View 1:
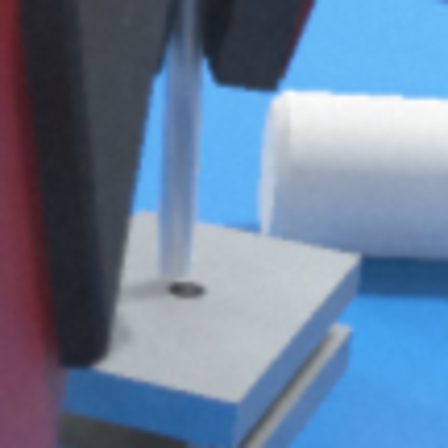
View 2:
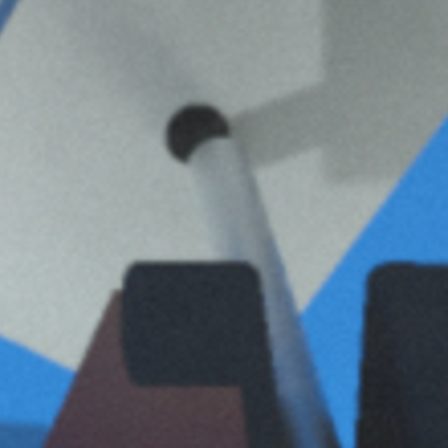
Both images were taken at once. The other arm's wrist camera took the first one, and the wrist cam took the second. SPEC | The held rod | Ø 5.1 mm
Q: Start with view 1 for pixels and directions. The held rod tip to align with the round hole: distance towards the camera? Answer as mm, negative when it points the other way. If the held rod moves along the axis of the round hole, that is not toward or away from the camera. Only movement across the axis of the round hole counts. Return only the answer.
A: 1.5
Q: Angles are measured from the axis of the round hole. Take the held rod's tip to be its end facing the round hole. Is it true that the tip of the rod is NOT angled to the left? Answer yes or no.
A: yes
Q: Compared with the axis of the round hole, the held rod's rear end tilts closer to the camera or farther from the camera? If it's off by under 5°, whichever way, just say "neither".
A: Farther
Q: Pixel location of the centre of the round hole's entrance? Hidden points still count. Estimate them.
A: (187,290)
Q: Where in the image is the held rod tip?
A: (174,271)
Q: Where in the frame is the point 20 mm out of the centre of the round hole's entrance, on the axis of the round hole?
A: (199,149)
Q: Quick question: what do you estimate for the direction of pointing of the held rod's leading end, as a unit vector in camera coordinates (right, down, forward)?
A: [-0.06, 0.99, 0.15]
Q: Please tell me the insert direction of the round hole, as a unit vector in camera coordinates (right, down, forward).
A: [-0.11, 0.96, 0.25]
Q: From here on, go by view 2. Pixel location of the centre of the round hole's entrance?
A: (197,135)
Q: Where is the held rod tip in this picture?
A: (219,166)
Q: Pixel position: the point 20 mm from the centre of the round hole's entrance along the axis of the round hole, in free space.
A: (236,251)
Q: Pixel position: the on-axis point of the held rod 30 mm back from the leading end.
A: (288,403)
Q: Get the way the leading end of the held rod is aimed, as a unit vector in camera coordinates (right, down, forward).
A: [-0.15, -0.72, 0.68]
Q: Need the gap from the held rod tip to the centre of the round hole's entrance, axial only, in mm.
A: 1.9 mm
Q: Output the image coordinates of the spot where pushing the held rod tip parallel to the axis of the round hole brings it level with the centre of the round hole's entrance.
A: (215,156)
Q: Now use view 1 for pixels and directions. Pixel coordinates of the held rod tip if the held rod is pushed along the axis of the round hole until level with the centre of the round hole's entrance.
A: (173,284)
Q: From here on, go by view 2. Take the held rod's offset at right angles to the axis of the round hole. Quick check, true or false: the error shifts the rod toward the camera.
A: False
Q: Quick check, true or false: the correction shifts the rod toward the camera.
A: True
